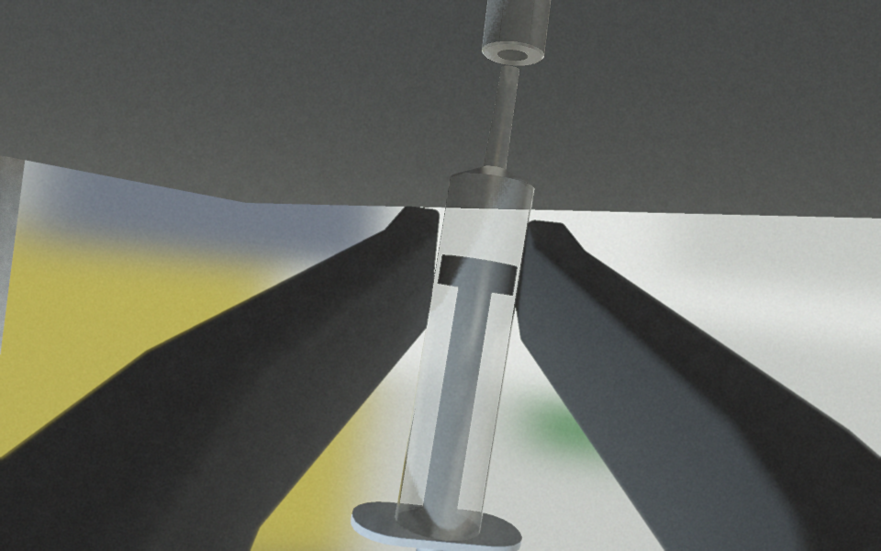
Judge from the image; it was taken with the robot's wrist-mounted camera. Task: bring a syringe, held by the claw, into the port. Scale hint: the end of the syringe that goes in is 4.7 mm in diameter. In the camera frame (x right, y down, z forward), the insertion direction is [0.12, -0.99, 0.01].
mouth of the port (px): [512, 55]
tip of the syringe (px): [510, 69]
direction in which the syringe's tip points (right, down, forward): [0.16, -0.99, 0.03]
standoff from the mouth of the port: 1 mm
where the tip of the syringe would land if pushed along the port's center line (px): [510, 66]
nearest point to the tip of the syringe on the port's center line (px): [512, 57]
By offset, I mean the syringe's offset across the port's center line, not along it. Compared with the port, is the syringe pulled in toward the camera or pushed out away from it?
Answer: Pushed out
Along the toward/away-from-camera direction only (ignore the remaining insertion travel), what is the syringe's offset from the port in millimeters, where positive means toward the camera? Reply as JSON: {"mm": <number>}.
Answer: {"mm": -7}
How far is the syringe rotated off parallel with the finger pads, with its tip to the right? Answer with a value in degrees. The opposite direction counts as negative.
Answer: 3
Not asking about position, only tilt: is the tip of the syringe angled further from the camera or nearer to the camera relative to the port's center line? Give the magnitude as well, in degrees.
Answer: further, 1°
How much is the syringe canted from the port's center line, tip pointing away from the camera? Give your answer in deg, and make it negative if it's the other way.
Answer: 1
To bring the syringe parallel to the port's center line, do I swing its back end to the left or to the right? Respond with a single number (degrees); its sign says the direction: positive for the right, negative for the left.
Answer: 2
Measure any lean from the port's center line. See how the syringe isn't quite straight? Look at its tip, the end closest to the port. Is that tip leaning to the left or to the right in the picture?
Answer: Right
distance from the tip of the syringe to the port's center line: 7 mm
